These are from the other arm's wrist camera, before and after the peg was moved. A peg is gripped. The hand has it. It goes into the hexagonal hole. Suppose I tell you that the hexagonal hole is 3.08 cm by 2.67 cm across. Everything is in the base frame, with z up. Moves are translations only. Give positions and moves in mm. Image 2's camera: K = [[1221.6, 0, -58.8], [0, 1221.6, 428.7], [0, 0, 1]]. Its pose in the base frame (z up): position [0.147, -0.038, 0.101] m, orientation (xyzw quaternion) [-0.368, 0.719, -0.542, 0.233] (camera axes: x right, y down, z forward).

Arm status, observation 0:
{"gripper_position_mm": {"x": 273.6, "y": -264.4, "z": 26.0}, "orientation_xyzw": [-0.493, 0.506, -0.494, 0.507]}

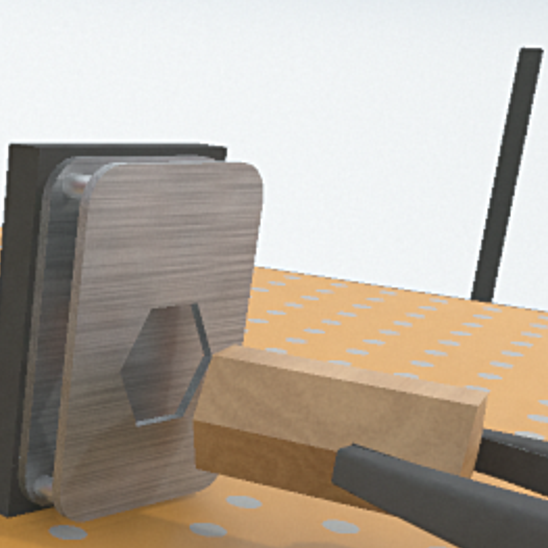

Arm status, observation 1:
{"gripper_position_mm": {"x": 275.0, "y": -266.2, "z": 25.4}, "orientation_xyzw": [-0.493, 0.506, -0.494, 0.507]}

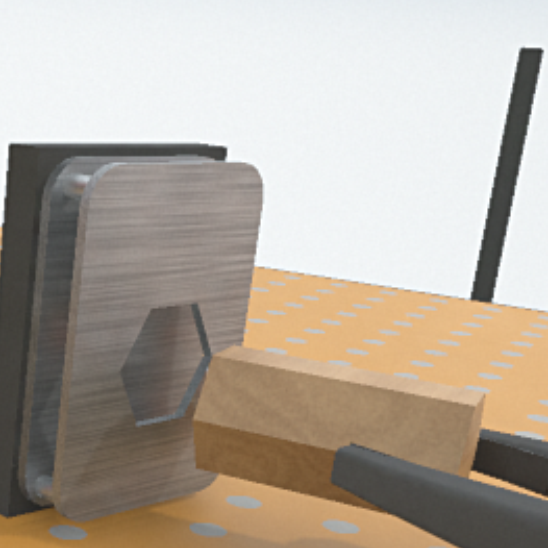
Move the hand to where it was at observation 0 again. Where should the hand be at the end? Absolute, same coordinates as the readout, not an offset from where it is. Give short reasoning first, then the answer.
Now at {"x": 275.0, "y": -266.2, "z": 25.4}
Move by {"x": -1.4, "y": 1.8, "z": 0.6}
x: 275.0 - 1.4 = 273.6
y: -266.2 + 1.8 = -264.4
z: 25.4 + 0.6 = 26.0
So: {"x": 273.6, "y": -264.4, "z": 26.0}
